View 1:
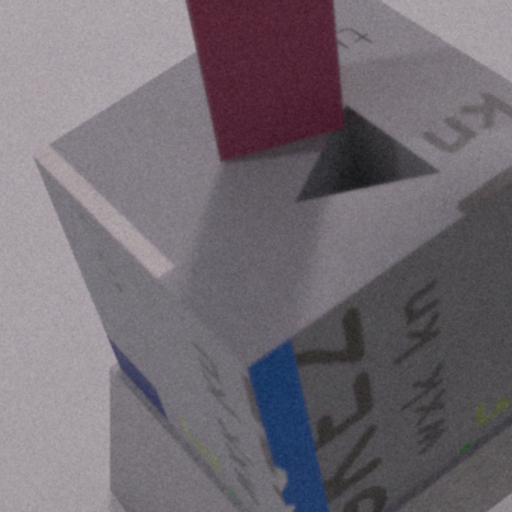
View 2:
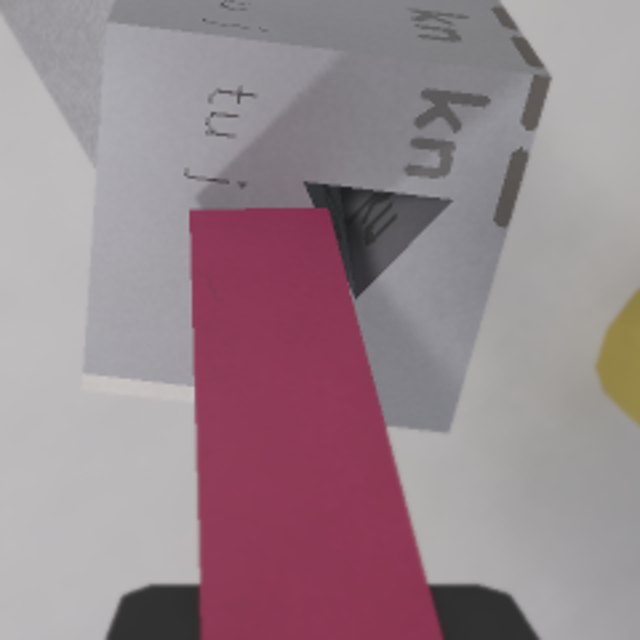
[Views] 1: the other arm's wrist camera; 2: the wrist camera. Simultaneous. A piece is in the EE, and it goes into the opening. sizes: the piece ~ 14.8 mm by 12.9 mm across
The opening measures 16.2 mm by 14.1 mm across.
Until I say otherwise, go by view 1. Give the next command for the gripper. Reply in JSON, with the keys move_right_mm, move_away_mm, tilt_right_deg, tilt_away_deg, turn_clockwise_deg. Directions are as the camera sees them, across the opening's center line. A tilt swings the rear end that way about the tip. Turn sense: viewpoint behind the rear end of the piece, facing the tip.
{"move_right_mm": 9.0, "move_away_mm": -8.4, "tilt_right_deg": -2, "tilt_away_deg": 5, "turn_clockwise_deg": 6}
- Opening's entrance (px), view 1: (360, 158)
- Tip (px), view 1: (273, 119)
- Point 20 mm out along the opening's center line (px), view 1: (341, 16)
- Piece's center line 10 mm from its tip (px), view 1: (263, 57)
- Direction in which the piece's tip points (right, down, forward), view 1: [0.19, 0.54, 0.82]
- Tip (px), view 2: (257, 242)
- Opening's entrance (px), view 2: (370, 228)
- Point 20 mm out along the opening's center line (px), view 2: (391, 341)
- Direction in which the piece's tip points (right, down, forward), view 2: [-0.04, -0.47, 0.88]
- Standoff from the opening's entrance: 1 mm
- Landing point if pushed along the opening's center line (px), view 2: (257, 239)
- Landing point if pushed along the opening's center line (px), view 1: (274, 123)
